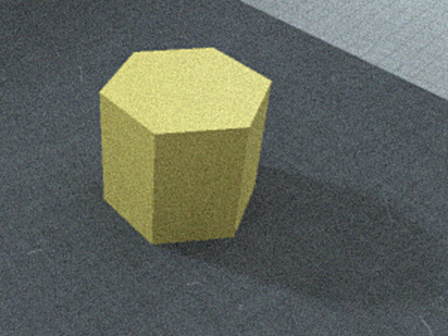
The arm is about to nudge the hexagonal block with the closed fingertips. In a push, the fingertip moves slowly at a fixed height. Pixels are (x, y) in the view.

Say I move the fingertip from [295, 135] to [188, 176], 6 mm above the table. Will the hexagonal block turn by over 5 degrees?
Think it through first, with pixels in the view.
In the view, it goes mostly left.
The center of mass is at [183, 143]. Projected to the push's height, it's at [181, 179].
The push's line passes through the center of mass.
Pushing left, through the center of mass, slides it with almost no turn.
Answer: No
